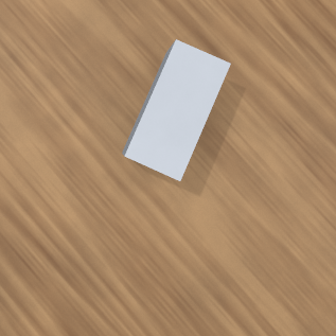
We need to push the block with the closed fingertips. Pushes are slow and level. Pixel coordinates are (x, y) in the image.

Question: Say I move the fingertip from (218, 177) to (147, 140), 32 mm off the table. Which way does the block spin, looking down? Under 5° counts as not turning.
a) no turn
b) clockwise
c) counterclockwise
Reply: b
